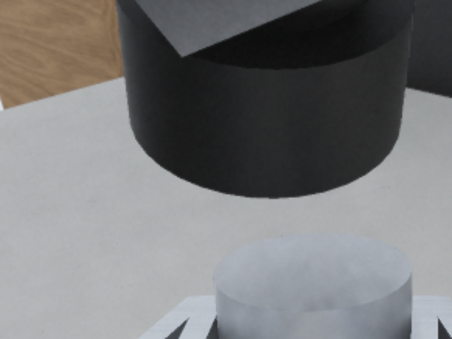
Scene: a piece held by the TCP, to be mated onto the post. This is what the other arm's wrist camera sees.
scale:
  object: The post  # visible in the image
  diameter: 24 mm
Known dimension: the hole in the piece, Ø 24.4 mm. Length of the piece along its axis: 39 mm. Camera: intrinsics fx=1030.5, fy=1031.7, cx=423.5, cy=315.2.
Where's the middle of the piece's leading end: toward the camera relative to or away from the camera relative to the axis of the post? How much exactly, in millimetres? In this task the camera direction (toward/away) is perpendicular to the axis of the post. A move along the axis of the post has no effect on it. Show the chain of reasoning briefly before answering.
Leading end at x=267, y=112, post at x=313, y=268
Gap along the axis ≈ 16.0 mm
Pushed straight on, it lands at x=275, y=232
Its miss has a component of 38.1 px away from the camera
Scale that way ≈ 2.99 px/mm
Offset = 38.1 / 2.99 = 12.7 mm
Final answer: Away, 12.7 mm

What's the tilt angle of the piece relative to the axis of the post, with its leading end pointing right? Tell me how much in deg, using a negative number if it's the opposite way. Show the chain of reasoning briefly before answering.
Leading end at x=267, y=112
10 mm back along its center line: x=267, y=42
If it were straight, that would be at x=262, y=30
The difference has a component of 5.2 px right
At about 8.46 px/mm, that's 5.2 / 8.46 = 0.6 mm
Its tail end leans asin(0.6 / 10) = 3° that way, so its leading end points left
Final answer: -3

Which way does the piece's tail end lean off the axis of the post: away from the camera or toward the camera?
Toward
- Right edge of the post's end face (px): x=411, y=263
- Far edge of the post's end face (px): x=309, y=233
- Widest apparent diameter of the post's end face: 198 px
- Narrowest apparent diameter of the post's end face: 78 px
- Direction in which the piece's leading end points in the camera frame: [-0.11, 0.68, 0.72]
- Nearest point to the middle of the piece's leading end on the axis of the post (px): x=306, y=140
